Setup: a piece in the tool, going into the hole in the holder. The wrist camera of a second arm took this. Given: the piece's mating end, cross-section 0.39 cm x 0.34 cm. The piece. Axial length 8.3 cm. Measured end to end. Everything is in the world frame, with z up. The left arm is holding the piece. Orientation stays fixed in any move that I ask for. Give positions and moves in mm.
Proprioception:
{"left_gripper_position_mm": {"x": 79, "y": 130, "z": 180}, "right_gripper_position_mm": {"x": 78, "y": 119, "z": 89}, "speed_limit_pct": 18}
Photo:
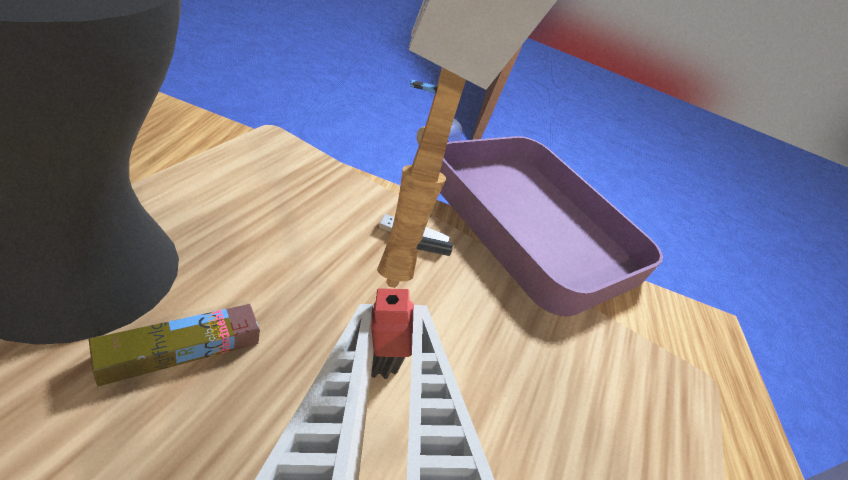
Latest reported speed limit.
18%

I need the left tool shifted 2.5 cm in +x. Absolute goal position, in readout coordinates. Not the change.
{"x": 104, "y": 130, "z": 180}
